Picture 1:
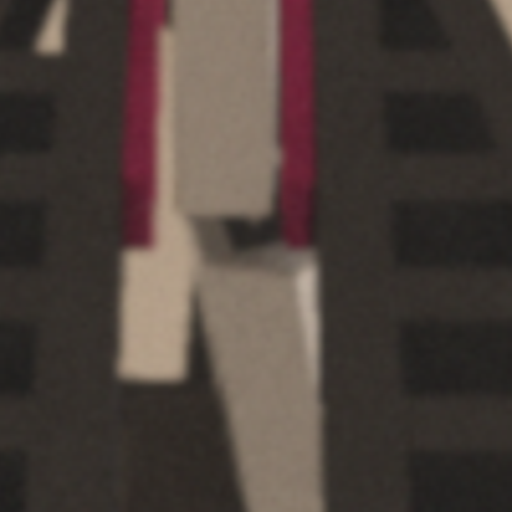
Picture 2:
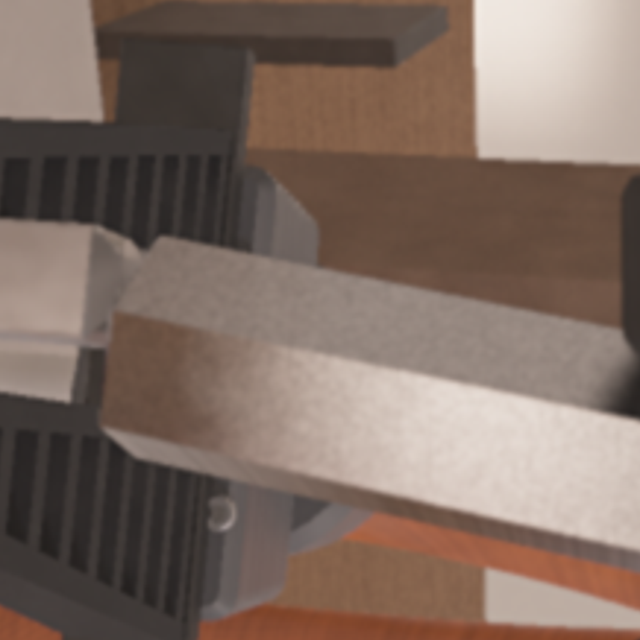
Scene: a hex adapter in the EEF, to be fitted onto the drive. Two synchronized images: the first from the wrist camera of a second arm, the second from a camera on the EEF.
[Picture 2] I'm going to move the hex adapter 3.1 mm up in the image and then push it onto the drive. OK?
Not yet. Swing the hex adapter's tail end 7.3° up in the image, pivoting on its leading end. Roll it 13.4° counterclockwise, as seen from its tail end. Then make that move, and guide it straight on.
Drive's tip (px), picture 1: (223, 194)
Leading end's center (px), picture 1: (271, 206)
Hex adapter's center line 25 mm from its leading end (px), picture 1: (314, 452)
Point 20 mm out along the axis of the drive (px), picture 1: (223, 397)
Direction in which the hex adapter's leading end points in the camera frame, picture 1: [-0.13, -0.76, -0.64]
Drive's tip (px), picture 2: (131, 290)
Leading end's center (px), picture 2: (144, 347)
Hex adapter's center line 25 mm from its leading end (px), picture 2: (579, 442)
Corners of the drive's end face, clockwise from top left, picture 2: (119, 237), (152, 252), (143, 341), (109, 331)
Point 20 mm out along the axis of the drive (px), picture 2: (482, 317)
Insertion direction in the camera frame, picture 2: [-0.98, -0.08, 0.16]
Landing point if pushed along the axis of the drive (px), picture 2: (125, 346)
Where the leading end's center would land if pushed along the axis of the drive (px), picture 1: (271, 194)
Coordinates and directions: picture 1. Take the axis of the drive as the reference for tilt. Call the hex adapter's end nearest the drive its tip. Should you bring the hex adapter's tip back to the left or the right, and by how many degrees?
The right, 7.4°
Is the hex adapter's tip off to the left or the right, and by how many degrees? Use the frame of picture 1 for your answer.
The left, 7.4°
